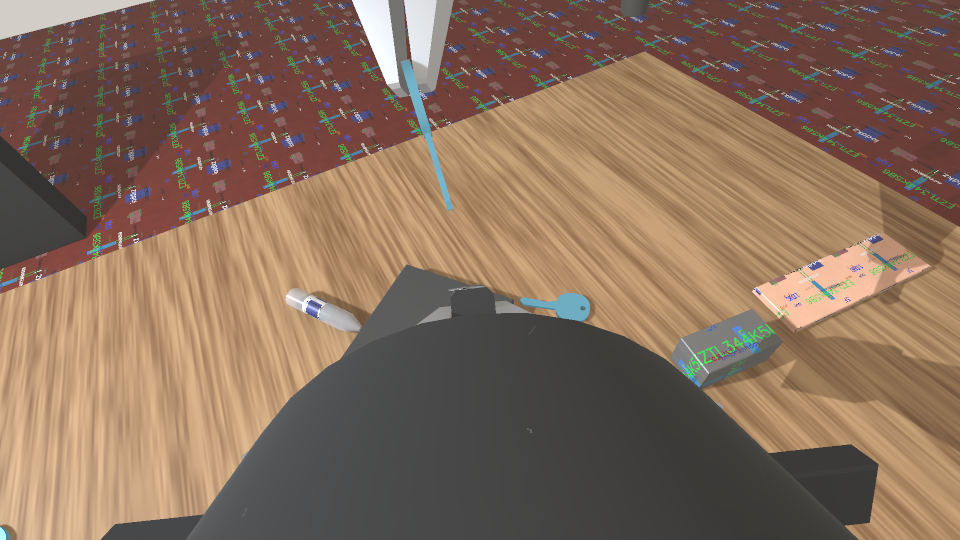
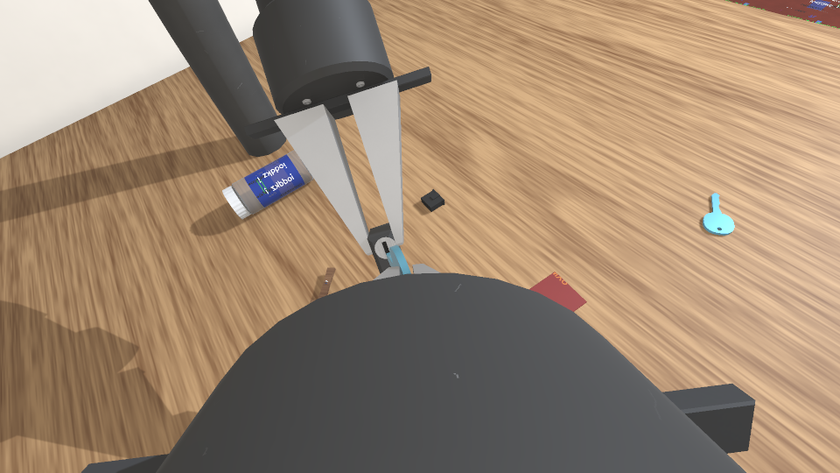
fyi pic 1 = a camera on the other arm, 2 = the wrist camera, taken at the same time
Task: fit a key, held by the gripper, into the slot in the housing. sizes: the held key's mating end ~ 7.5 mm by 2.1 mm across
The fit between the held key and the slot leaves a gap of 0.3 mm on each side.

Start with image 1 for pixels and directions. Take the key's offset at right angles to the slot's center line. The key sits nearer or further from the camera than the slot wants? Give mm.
Nearer, 1.3 mm.
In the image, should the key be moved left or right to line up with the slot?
Right
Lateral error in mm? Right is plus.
-3.0 mm
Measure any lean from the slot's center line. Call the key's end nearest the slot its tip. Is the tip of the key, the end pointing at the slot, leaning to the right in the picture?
Yes
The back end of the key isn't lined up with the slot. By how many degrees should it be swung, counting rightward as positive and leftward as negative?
+11°
